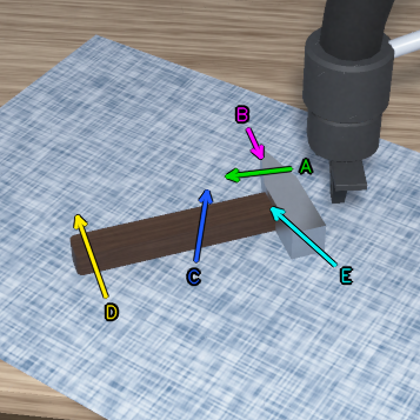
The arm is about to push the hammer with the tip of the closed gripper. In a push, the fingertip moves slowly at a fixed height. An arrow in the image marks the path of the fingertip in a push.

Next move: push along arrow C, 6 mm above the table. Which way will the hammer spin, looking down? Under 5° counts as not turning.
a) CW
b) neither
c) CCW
a
